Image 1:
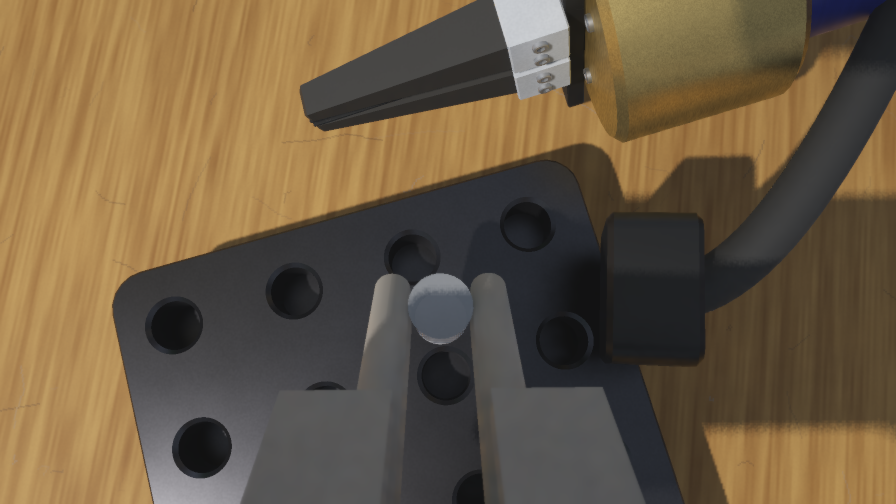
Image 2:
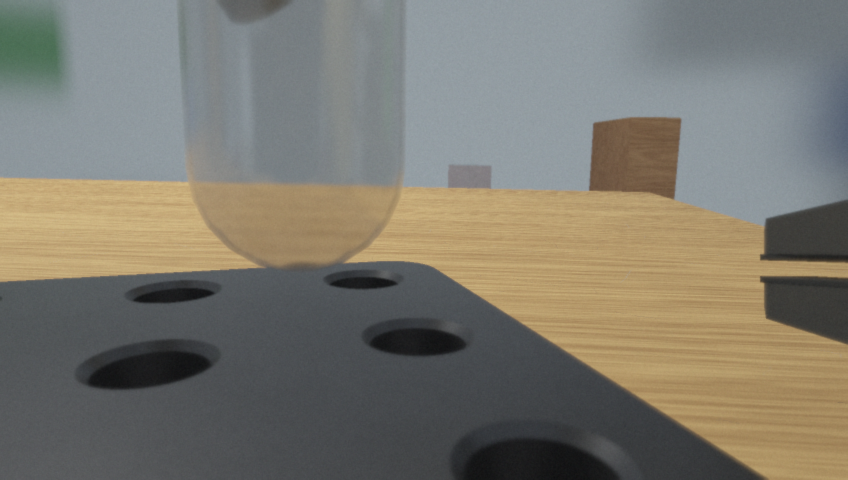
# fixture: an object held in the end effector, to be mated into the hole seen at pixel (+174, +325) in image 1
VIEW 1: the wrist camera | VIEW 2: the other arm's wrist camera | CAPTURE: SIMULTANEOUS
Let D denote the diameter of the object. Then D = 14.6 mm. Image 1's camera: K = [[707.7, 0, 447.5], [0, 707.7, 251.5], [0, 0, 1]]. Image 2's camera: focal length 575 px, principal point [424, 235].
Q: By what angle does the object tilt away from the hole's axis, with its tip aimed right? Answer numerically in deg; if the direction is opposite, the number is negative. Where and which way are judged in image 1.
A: 0.0
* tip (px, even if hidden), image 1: [440, 318]
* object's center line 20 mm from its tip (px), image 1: [440, 313]
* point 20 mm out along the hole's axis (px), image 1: [147, 320]
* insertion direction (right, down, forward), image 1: [-0.01, 0.17, 0.99]
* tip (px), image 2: [301, 267]
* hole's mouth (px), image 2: [363, 278]
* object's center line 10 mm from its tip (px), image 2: [298, 125]
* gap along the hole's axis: 21.1 mm
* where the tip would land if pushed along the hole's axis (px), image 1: [440, 323]
